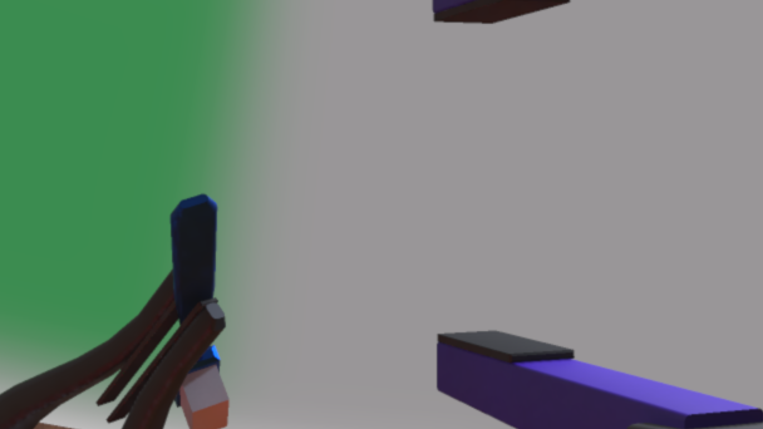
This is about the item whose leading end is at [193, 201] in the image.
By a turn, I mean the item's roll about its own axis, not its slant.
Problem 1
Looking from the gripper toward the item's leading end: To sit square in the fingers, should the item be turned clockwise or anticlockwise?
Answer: clockwise
